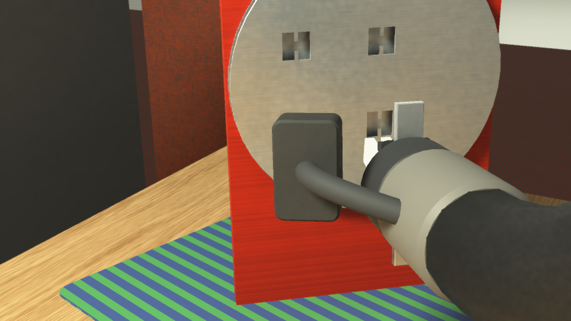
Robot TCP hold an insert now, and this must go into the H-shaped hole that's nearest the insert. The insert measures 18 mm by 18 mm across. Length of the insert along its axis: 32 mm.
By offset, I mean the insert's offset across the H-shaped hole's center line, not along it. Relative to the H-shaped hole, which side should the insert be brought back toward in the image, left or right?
Right
